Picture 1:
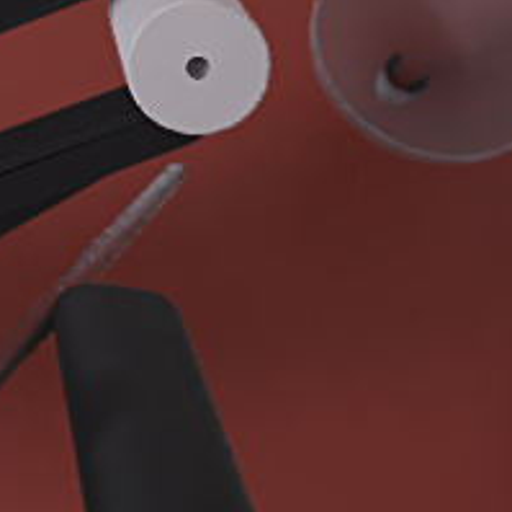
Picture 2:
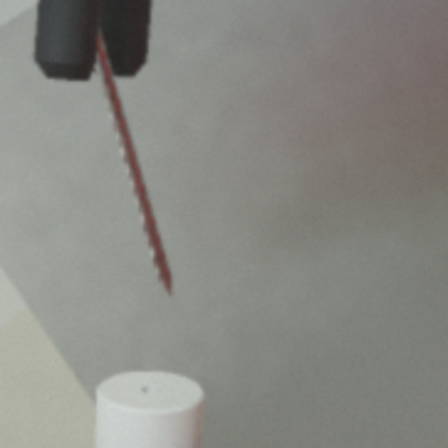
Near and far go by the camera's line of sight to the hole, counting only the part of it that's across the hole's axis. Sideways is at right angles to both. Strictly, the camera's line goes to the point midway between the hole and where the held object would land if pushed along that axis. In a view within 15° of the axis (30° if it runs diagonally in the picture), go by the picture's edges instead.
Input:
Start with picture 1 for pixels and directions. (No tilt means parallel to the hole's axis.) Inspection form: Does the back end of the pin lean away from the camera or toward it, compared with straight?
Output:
The back end leans 17° toward the camera.

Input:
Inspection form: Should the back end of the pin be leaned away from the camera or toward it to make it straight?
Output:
The back end should be leaned 17° away from the camera.

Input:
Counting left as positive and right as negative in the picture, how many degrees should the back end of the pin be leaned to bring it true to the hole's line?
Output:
-18°

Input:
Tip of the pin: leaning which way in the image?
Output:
Right

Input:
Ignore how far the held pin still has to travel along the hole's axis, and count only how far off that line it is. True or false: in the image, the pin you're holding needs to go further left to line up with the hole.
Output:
False

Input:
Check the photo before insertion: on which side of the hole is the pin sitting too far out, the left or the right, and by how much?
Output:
The left, 5.1 mm

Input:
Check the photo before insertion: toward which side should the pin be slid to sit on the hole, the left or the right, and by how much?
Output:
The right, 5.1 mm

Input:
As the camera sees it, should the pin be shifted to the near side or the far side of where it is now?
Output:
the near side
